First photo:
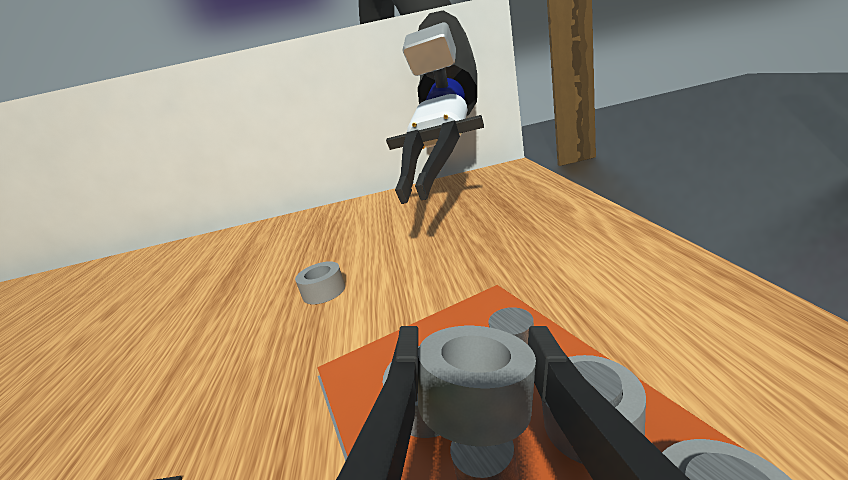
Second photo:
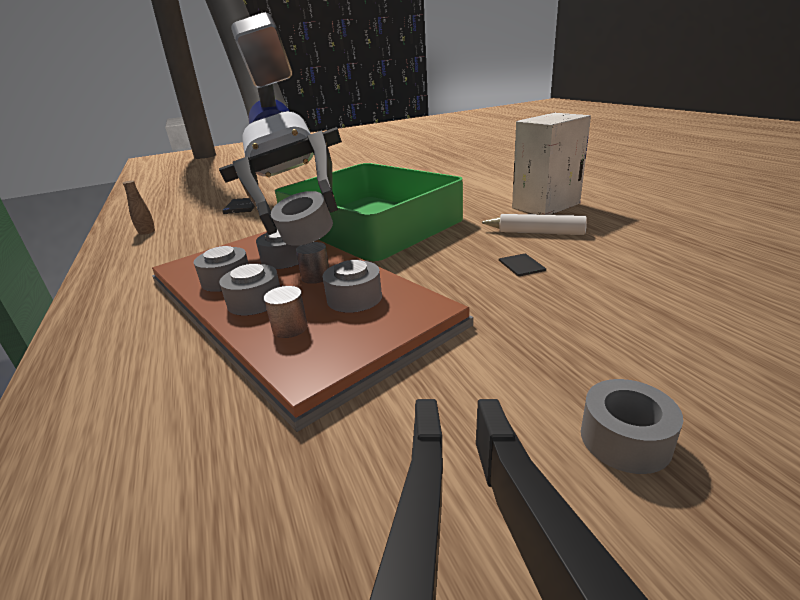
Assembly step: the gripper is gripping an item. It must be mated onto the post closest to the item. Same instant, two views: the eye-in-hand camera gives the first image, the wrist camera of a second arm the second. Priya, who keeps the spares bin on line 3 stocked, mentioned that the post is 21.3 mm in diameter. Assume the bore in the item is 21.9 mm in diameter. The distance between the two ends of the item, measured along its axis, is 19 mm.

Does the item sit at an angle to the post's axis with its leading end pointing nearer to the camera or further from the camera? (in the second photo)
Further
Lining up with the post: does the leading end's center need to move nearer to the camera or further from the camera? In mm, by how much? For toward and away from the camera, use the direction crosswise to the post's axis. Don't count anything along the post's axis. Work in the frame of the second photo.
4.1 mm further
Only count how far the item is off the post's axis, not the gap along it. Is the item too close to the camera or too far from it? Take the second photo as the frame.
Too close
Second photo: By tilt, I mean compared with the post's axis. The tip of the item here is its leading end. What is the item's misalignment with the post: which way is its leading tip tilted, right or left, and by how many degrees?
Right, 11 degrees
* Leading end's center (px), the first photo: [473, 404]
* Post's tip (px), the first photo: [481, 447]
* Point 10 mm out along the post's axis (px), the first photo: [477, 426]
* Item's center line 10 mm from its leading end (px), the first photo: [474, 378]
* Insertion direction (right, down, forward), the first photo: [0.20, 0.89, 0.40]
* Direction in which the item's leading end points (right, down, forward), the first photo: [0.00, 0.97, 0.25]
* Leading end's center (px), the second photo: [307, 229]
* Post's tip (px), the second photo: [310, 247]
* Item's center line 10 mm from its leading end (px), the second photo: [302, 217]
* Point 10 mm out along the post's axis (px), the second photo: [308, 234]
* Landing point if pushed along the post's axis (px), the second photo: [311, 250]
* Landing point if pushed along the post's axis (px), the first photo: [480, 436]
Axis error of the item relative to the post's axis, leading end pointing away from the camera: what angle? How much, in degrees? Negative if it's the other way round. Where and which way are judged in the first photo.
-9
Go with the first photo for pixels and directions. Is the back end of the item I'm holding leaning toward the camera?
No.
